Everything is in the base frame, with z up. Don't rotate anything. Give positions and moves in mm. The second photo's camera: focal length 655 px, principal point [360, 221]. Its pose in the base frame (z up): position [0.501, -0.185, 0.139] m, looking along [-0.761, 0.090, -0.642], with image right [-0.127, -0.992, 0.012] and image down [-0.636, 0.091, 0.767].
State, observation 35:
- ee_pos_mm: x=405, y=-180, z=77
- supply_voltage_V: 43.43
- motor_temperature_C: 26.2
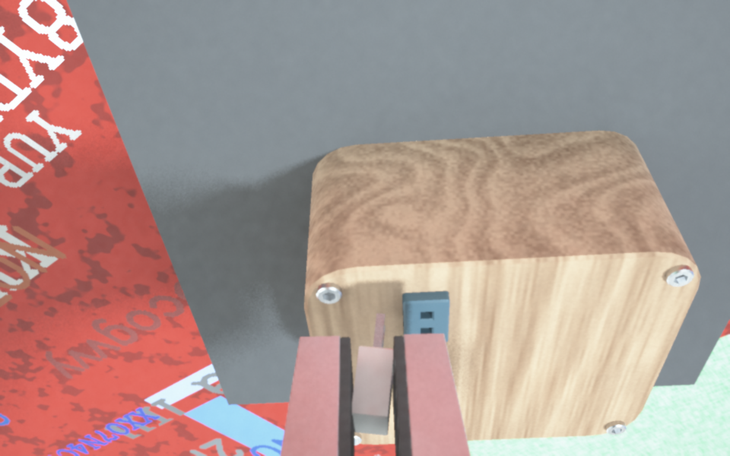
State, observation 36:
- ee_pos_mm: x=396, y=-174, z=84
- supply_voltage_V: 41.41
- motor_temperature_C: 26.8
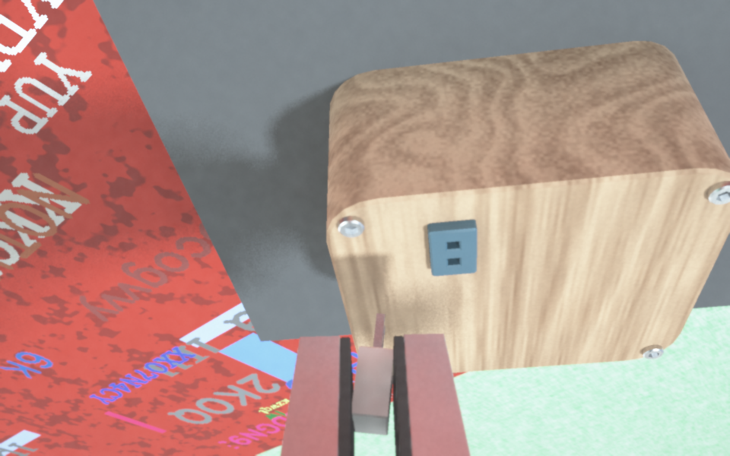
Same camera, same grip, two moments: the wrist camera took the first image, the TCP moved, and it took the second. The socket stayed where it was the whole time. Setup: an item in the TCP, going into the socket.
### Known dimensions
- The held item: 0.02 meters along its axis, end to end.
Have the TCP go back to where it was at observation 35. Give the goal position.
x=405, y=-180, z=77
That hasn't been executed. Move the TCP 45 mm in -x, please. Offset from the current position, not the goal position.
x=-45, y=0, z=0
